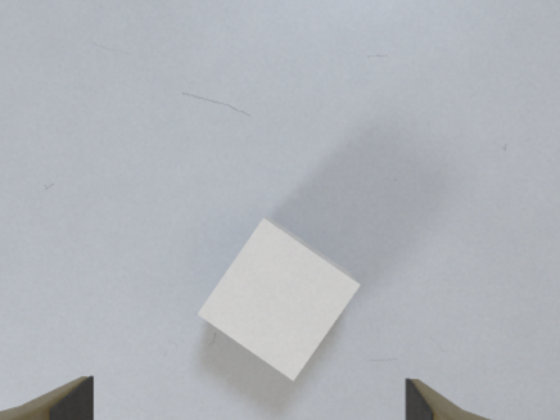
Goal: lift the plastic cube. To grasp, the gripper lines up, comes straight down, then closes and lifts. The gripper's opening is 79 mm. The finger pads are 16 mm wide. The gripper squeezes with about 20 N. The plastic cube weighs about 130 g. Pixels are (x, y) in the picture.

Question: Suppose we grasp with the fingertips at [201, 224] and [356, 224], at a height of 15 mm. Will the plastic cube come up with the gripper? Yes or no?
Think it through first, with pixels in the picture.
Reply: Way in: clear.
The fingers overlap it by 38 mm from their tips.
They meet a corner or a slope.
That's too steep for friction to hold.
Answer: No
